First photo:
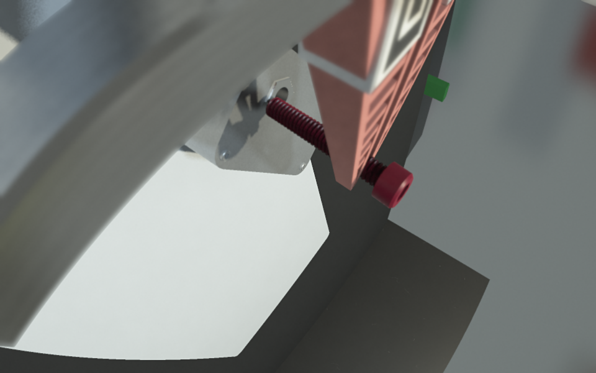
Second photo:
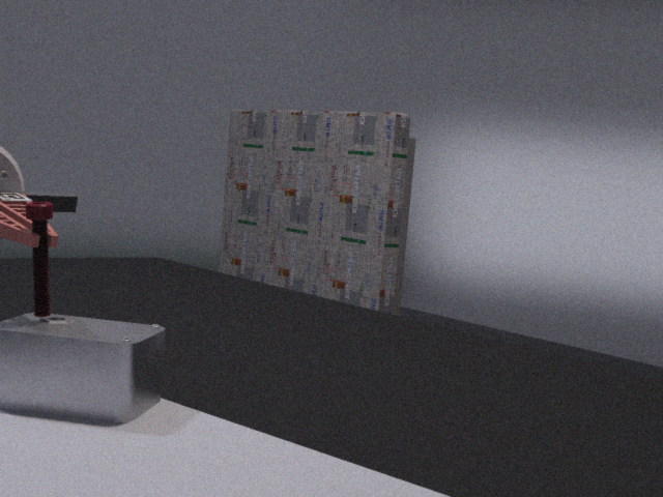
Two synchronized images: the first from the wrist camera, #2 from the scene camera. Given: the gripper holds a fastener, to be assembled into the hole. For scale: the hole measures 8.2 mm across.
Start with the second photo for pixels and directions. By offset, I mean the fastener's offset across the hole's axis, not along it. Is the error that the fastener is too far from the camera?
No
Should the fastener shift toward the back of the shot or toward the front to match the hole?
Toward the back
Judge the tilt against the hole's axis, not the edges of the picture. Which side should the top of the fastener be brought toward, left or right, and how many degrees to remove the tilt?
Right, 4.5°
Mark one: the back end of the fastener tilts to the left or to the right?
left
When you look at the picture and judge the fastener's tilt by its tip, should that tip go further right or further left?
The tip should go further left.
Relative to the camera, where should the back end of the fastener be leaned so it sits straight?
Away from the camera
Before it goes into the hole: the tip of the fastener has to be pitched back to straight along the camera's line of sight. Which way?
Toward the lens
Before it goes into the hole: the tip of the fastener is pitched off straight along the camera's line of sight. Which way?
Away from the lens
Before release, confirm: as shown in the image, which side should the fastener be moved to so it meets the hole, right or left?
Right
